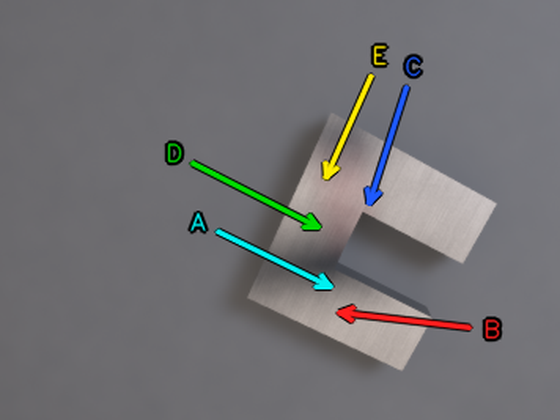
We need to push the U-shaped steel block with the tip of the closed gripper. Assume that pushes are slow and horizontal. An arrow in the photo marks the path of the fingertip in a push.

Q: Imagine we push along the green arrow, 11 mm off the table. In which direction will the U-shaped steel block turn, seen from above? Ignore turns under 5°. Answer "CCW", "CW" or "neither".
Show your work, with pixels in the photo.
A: The push goes from [192, 163] to [318, 227].
In the photo, it goes mostly right.
The center of mass is at [361, 244].
The push's line passes through the center of mass.
Pushing right, through the center of mass, slides it with almost no turn.
Answer: neither
